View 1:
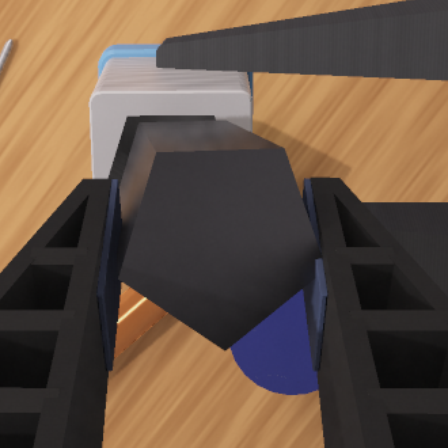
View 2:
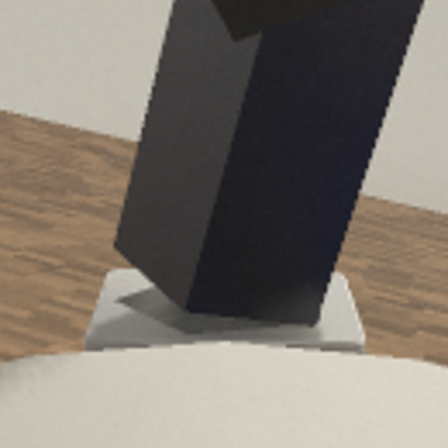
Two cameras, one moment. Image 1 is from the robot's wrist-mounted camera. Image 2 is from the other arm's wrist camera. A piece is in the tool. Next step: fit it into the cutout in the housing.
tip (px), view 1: x=183, y=181
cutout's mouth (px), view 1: x=171, y=171
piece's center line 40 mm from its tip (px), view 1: x=213, y=225
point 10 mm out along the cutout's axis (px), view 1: x=169, y=194
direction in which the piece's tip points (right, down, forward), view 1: [-0.10, 0.03, 0.99]
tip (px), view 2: x=224, y=276
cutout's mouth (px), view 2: x=226, y=301
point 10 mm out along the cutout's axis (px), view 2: x=226, y=217
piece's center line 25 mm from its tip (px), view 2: x=285, y=64
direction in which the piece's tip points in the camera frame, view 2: [-0.27, 0.87, 0.42]
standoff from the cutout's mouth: 3.7 mm
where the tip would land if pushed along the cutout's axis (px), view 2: x=223, y=307
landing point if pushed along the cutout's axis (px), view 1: x=184, y=173

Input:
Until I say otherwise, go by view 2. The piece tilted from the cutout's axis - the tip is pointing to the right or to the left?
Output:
left

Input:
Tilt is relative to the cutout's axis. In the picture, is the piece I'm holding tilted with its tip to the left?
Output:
Yes

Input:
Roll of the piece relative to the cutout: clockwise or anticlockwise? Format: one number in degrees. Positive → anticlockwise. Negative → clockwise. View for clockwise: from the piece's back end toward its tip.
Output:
0

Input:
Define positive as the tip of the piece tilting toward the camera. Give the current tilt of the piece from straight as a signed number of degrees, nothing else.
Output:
-7

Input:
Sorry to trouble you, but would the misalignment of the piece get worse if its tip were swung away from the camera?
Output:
Yes

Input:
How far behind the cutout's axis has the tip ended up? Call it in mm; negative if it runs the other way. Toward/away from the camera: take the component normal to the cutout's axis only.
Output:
-2.2
